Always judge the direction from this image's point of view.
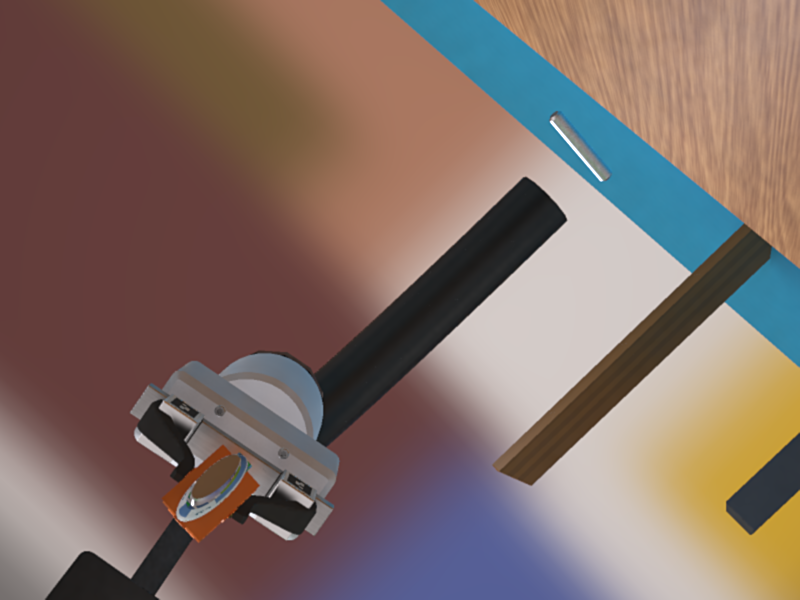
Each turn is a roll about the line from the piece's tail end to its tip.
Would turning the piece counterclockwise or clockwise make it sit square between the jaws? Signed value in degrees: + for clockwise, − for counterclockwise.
-14

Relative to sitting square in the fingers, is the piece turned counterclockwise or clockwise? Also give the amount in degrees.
Clockwise, 14°
